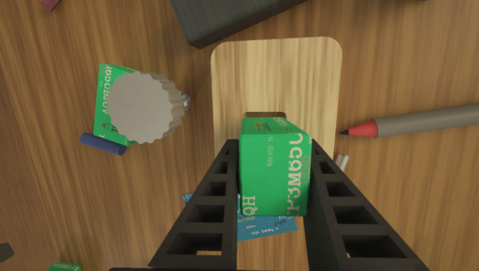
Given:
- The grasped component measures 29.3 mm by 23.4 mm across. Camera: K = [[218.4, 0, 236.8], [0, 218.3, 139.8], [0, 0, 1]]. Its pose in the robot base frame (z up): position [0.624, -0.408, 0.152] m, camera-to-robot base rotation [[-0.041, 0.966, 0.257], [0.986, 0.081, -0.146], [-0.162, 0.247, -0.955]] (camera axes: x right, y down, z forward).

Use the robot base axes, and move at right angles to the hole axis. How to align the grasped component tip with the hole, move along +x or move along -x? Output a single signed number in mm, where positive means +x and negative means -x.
0.1
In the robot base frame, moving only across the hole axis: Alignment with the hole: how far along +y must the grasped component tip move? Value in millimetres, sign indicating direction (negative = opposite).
0.0
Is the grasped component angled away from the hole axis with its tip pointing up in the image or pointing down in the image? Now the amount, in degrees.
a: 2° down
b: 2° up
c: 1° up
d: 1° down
a
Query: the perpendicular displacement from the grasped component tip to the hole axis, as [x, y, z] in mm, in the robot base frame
[0.1, 0.0, 0.0]
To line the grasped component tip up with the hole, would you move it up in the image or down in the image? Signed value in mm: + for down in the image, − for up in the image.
0.1
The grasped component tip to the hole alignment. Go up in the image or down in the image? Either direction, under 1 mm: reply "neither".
neither
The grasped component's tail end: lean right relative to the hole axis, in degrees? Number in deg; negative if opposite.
7
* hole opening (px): [264, 138]
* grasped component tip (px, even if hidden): [263, 143]
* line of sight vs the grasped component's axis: 13°
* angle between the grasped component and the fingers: 42°
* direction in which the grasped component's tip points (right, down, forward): [0.04, -0.21, 0.98]
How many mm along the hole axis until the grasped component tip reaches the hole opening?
Unclear when looking along the axis: probably 0 to 14 mm. A look from the side would help.
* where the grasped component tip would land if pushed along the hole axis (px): [264, 138]
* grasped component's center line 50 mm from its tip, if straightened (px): [256, 180]
